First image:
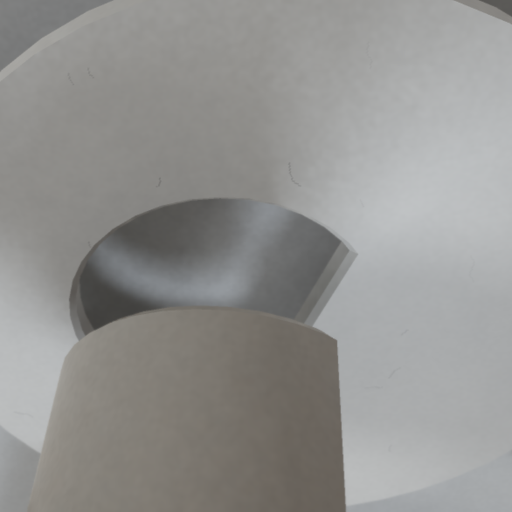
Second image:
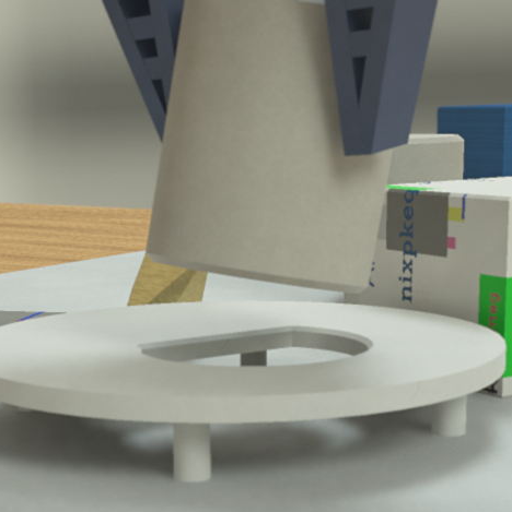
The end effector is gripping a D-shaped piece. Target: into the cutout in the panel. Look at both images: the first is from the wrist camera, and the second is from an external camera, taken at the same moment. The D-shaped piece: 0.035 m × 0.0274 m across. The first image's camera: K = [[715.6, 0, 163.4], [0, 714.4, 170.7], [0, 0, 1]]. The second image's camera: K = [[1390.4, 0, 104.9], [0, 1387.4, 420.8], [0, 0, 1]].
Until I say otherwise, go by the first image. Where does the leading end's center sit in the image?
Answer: (222, 390)
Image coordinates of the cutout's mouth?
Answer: (220, 317)
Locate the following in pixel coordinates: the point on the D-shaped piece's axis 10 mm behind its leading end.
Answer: (215, 484)
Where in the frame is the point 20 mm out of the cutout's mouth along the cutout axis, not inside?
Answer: (224, 470)
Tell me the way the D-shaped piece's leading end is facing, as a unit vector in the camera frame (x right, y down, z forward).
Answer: [0.12, -0.72, 0.69]
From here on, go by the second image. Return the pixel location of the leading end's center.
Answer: (253, 276)
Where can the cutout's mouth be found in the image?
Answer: (253, 343)
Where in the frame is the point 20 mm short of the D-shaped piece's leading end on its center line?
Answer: (275, 145)
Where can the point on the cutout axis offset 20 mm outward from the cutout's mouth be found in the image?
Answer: (252, 215)
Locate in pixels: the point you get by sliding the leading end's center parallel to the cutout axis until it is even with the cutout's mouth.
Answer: (253, 344)
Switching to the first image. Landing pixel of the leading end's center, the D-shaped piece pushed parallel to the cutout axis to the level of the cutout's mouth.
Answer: (220, 317)
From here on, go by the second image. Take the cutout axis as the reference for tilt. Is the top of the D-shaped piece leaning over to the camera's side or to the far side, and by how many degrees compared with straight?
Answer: To the far side, 6 degrees.
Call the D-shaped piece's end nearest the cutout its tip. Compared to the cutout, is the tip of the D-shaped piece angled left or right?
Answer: Left.
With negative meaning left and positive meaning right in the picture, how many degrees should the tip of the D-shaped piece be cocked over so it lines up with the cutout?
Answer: 10°
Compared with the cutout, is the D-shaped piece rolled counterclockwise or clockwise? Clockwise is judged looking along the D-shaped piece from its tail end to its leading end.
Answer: counterclockwise
